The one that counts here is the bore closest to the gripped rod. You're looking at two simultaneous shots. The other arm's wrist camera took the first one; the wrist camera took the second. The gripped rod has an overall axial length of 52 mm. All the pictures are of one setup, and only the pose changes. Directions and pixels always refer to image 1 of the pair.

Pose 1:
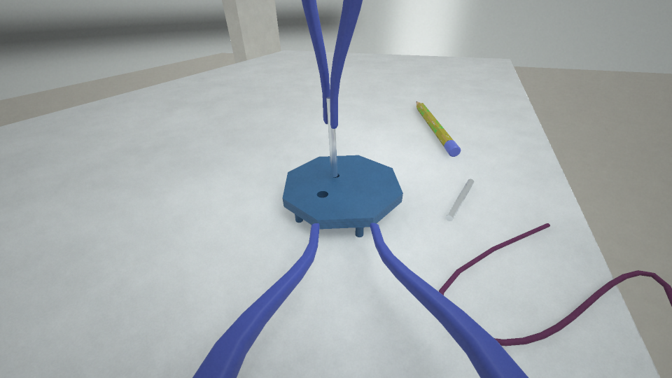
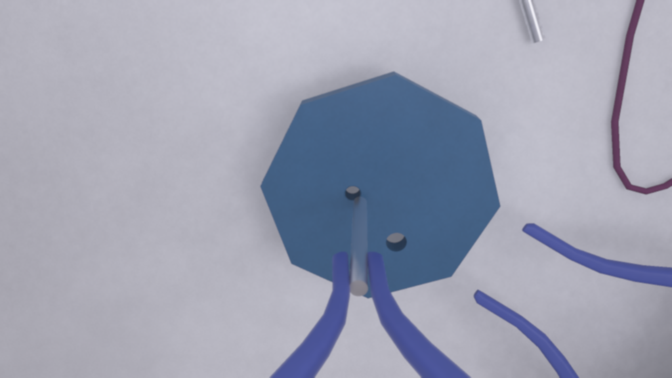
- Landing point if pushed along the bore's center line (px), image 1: [334, 177]
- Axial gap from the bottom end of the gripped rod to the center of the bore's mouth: 0.0019 m

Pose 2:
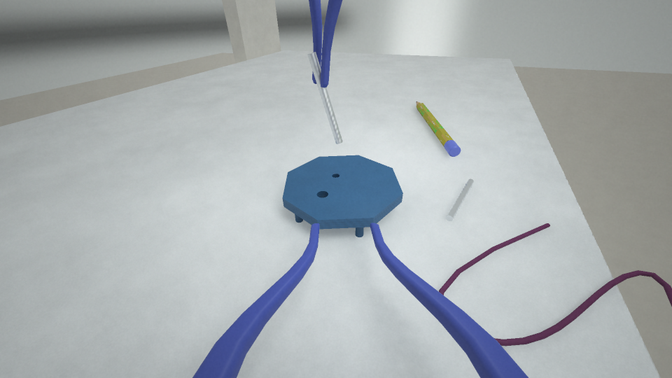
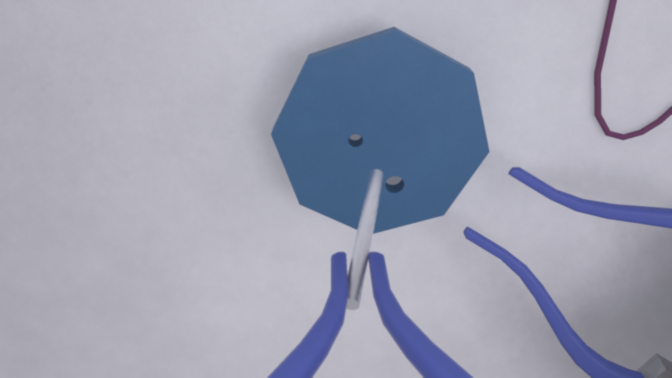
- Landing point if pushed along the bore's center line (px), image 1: [339, 179]
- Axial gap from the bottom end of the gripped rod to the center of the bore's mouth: 0.0275 m
